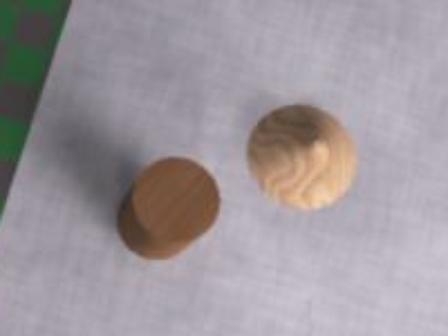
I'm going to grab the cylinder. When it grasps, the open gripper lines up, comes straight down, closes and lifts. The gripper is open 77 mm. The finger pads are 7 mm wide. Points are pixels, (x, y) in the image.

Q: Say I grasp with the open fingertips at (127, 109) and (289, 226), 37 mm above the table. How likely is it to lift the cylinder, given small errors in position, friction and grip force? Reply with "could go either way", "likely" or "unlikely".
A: unlikely
